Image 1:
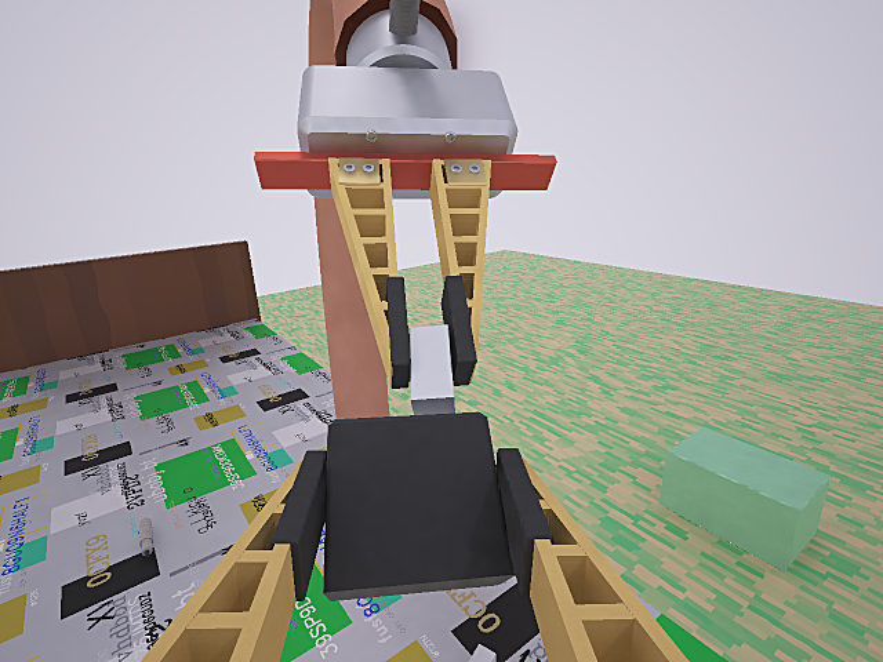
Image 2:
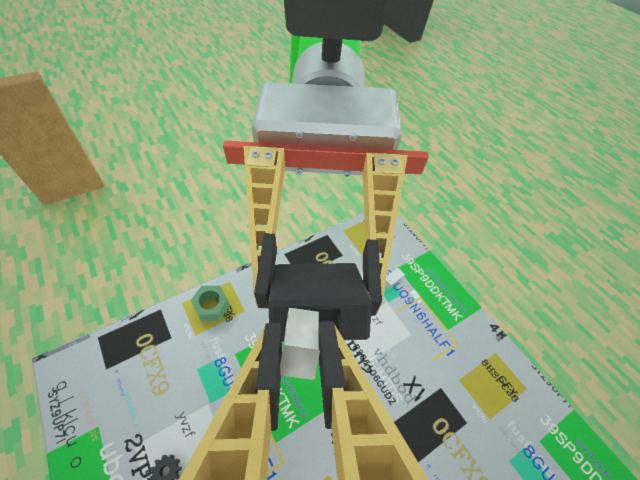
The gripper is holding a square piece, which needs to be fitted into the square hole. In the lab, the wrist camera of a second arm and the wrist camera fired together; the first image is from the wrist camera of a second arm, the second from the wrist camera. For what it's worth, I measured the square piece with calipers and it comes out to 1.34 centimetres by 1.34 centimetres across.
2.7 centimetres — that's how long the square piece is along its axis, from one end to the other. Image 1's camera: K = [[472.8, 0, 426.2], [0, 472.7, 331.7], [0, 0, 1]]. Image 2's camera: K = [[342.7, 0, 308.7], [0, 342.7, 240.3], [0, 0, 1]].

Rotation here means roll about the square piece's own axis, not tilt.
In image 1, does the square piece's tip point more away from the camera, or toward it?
toward

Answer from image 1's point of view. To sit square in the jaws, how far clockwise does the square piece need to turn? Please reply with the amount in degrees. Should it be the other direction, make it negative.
9

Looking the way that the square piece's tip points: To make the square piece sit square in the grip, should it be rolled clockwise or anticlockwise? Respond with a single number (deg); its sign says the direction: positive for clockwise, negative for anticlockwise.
-9

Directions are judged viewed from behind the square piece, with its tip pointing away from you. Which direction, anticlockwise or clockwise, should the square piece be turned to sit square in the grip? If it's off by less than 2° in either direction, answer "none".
anticlockwise

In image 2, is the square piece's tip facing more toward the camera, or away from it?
away
